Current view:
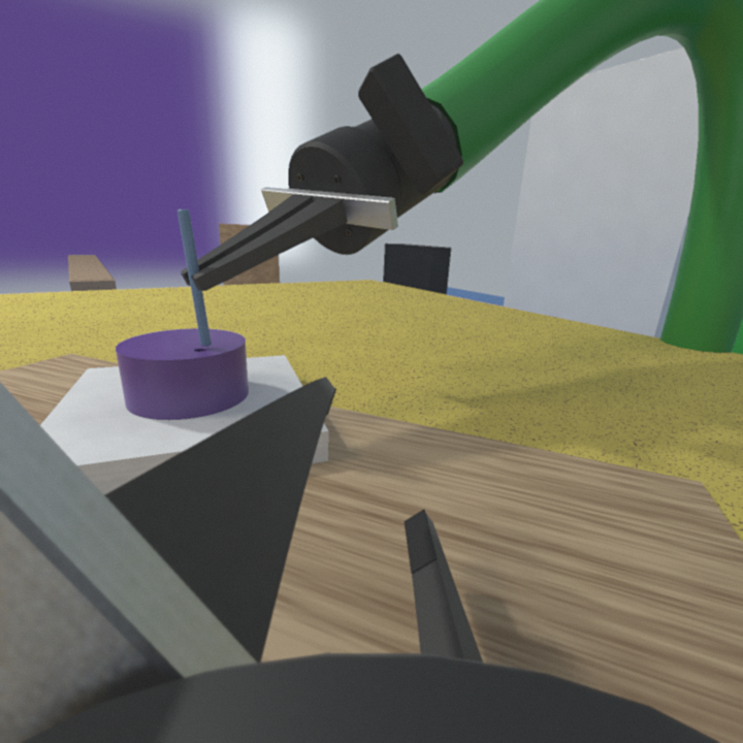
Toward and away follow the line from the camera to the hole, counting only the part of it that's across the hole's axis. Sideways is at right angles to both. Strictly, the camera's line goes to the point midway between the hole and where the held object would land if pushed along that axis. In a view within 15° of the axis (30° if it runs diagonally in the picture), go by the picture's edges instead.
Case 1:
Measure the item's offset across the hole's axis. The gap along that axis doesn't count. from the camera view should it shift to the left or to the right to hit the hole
to the left

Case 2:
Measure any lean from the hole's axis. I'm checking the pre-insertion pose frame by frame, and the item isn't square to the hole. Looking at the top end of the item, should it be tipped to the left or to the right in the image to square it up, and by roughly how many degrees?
To the right, about 3.7°

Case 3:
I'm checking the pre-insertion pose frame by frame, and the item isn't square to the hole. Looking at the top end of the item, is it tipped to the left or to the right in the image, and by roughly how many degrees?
To the left, about 3.7°

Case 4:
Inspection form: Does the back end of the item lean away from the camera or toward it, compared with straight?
The back end leans 4.7° away from the camera.

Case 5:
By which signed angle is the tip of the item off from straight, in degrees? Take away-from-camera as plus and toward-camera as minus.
-4.7°

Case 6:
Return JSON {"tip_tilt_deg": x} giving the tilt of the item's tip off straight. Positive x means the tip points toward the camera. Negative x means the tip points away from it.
{"tip_tilt_deg": 4.7}
